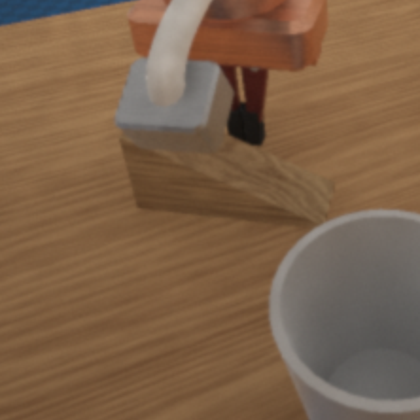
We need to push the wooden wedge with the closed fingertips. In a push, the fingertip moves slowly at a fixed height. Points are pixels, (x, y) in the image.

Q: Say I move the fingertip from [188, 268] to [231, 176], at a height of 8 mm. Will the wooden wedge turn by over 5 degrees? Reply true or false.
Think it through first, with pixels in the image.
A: In the image, it goes mostly up.
The center of mass is at [208, 171]. Projected to the push's height, it's at [210, 183].
The push's line passes right of the center of mass.
Pushing up, right of the center of mass, turns it counterclockwise.
Answer: true
